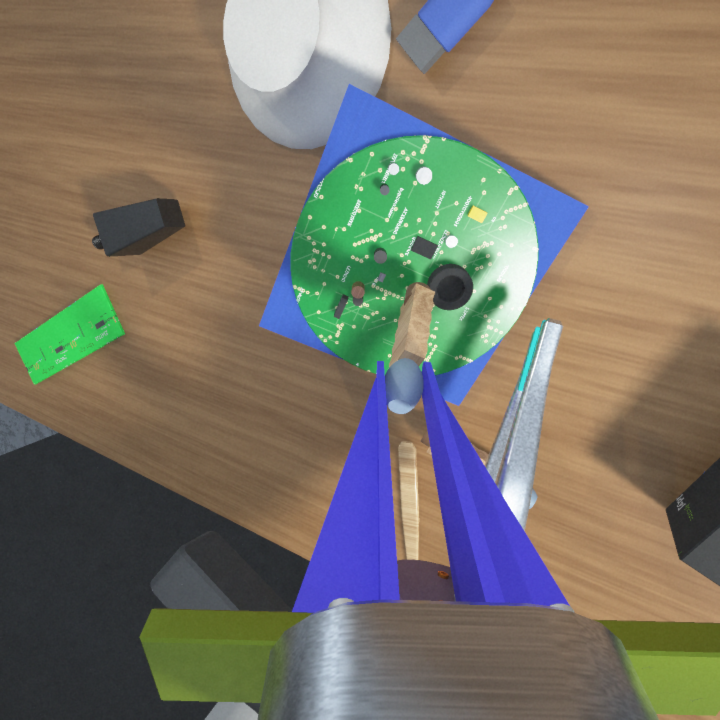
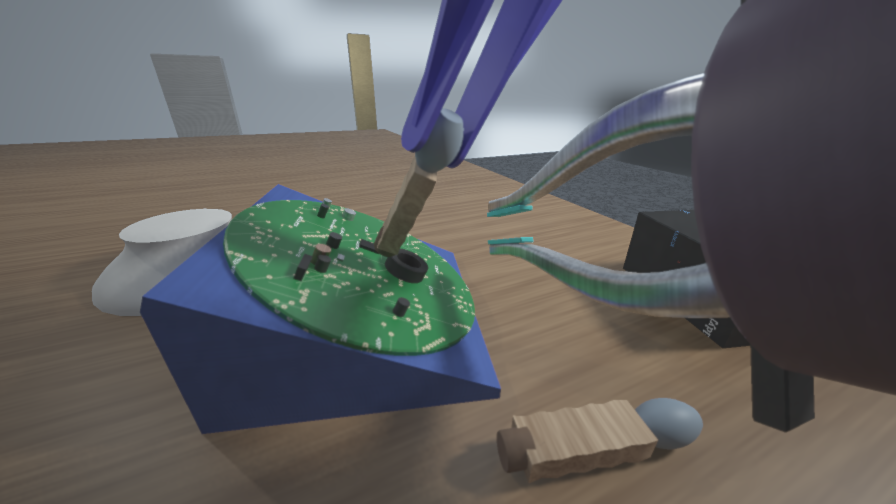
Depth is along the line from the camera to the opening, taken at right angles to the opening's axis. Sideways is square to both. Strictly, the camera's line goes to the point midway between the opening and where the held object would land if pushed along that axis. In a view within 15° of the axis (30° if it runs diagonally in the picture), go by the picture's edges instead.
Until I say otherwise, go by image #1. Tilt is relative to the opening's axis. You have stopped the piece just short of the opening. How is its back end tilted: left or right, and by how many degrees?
Left, 16°
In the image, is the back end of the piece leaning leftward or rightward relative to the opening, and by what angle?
Leftward, 16°
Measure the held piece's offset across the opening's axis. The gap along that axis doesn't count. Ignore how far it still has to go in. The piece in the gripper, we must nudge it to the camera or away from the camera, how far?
Away from the camera, 6.4 mm.
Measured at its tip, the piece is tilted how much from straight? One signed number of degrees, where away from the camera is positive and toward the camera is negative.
-13°
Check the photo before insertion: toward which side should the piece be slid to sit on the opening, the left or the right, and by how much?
The right, 14.1 mm
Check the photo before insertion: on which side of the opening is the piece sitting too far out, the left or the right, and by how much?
The left, 14.1 mm
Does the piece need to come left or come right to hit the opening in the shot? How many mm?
Right, 14.1 mm
